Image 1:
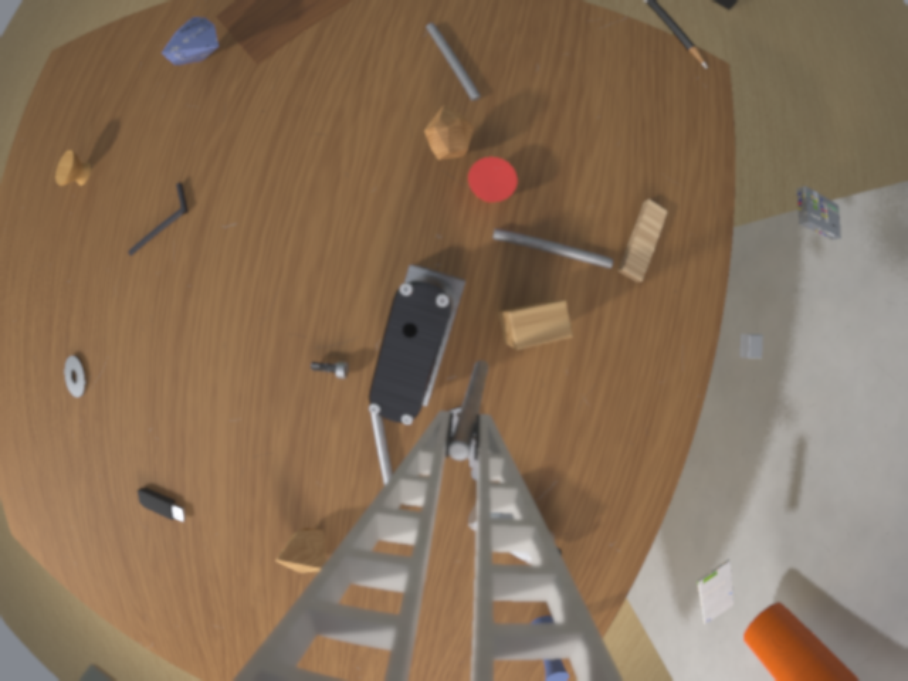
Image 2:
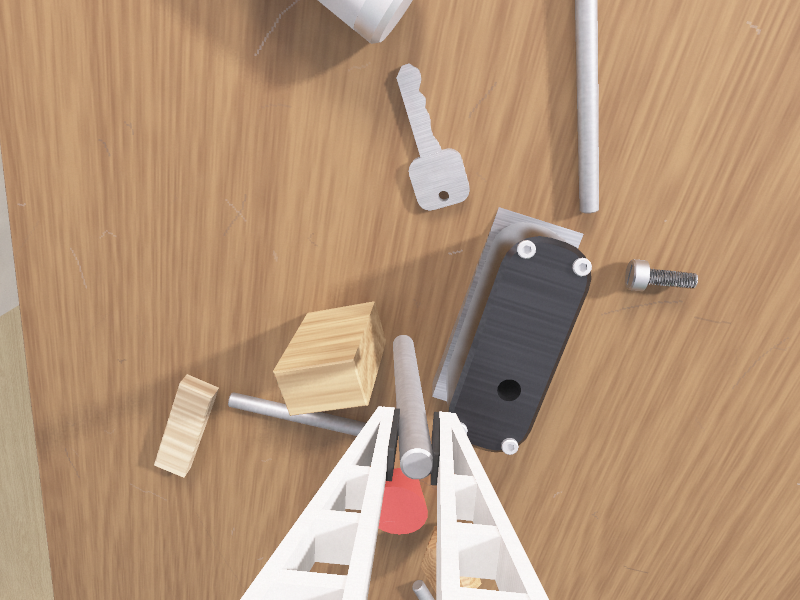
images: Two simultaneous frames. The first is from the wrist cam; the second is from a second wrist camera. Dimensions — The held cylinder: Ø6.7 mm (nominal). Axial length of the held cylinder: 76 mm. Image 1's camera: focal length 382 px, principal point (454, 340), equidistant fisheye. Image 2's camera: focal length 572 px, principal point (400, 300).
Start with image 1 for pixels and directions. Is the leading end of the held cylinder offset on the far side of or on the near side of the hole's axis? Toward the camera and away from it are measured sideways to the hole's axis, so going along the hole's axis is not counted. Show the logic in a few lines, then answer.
Image 1: tip at (481, 366), hole at (409, 330)
Image 2: tip at (403, 344), hole at (509, 390)
Let g be the gap along the axis, d the offset away from image 1's camera, and s the offset to the right in image 1
s ≈ 38.2 mm
In image 1 it looks -7.4 mm out along the axis: 0.28 g + 0.89 d - 0.35 s = -7.4
In image 2 it looks -22.6 mm out along the axis: 0.42 g - 0.75 d - 0.52 s = -22.6
Solving: g = 3.5 mm, d = 5.6 mm
Final answer: Far side
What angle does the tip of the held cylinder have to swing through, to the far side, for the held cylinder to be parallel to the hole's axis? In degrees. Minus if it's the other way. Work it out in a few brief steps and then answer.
Tip at (481, 366)
50 mm back along its center line: (469, 412)
If it were straight, that would be at (482, 410)
The difference has a component of 6.6 px to the far side
At about 2.55 px/mm, that's 6.6 / 2.55 = 2.6 mm
Its rear end leans asin(2.6 / 50) = 3° that way, so its tip points to the near side
Final answer: 3
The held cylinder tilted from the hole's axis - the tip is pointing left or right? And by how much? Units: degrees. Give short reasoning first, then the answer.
Tip at (481, 366)
50 mm back along its center line: (469, 412)
If it were straight, that would be at (482, 410)
The difference has a component of 11.4 px left
At about 2.78 px/mm, that's 11.4 / 2.78 = 4.1 mm
Its rear end leans asin(4.1 / 50) = 5° that way, so its tip points right
Final answer: Right, 5 degrees
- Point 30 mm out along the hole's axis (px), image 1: (397, 346)
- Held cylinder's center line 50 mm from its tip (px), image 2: (410, 408)
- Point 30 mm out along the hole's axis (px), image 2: (522, 433)
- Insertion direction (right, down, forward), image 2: [0.06, -0.25, 0.96]
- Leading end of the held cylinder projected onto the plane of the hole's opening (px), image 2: (403, 341)
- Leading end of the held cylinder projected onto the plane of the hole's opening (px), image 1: (481, 364)
